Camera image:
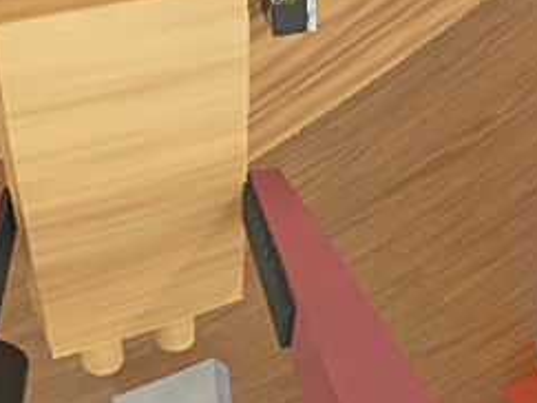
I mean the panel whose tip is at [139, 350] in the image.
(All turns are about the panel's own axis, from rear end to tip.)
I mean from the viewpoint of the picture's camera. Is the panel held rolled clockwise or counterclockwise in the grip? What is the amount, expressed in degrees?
18.8 deg counterclockwise

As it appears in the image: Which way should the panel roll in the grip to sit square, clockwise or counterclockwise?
clockwise
